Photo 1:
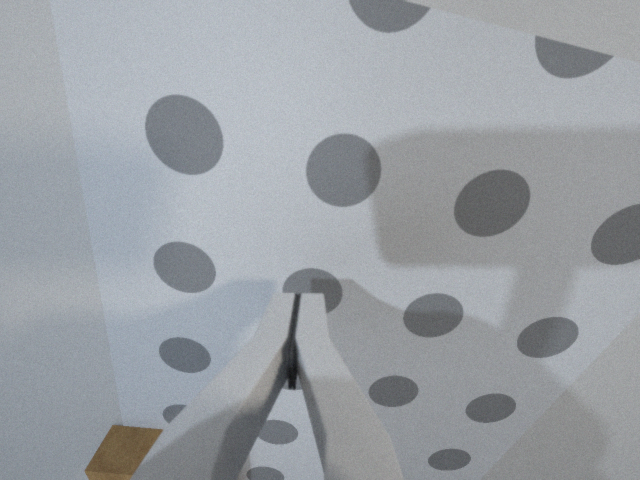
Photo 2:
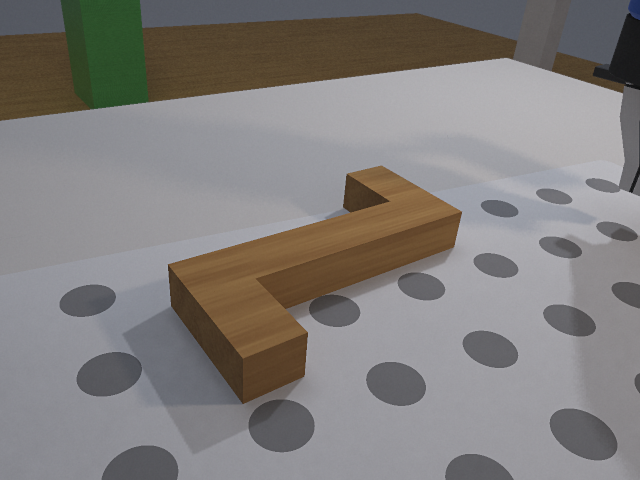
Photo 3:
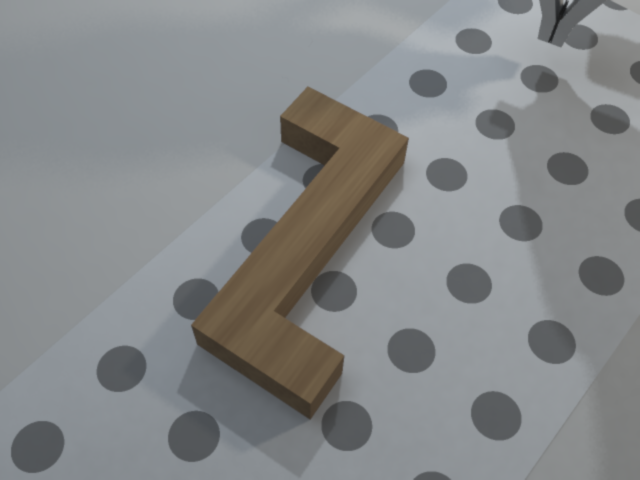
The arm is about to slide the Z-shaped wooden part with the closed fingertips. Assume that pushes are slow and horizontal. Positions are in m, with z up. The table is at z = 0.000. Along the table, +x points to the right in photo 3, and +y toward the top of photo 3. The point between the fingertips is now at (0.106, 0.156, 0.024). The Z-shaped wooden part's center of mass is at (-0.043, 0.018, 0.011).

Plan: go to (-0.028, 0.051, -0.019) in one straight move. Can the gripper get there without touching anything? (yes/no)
no
